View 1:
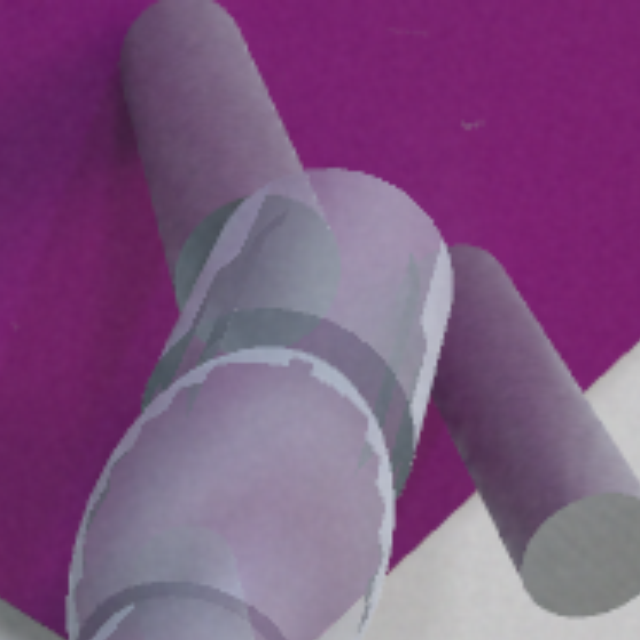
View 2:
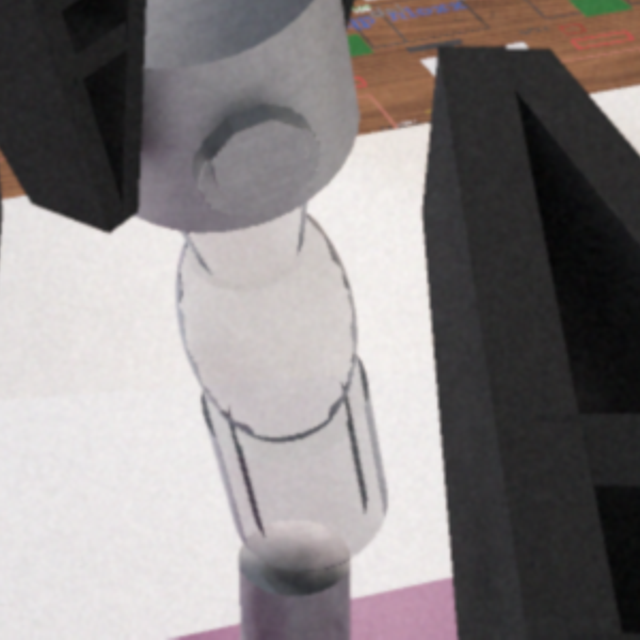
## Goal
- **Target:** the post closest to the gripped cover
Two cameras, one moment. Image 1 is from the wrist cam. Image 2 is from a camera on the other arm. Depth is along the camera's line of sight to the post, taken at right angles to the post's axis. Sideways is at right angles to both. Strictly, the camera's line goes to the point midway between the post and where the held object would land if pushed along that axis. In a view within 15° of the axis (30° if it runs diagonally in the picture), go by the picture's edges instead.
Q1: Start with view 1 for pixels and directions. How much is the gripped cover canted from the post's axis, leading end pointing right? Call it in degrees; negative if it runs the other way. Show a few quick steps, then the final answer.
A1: Leading end at [329, 287]
30 mm back along its center line: [255, 488]
If it were straight, that would be at [408, 471]
The difference has a component of 148.4 px left
At about 15.32 px/mm, that's 148.4 / 15.32 = 9.7 mm
Its rear end leans asin(9.7 / 30) = 19° that way, so its leading end points right
So: 19
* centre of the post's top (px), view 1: [257, 277]
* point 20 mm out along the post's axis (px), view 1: [296, 387]
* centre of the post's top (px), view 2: [294, 557]
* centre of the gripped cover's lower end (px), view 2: [309, 502]
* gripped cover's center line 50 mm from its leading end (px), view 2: [250, 243]
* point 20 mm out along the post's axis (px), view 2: [292, 424]
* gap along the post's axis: 4.5 mm
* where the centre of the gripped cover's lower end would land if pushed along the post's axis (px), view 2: [310, 531]
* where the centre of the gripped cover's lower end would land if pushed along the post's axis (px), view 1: [319, 265]
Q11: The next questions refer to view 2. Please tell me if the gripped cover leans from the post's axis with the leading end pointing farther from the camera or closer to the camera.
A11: farther
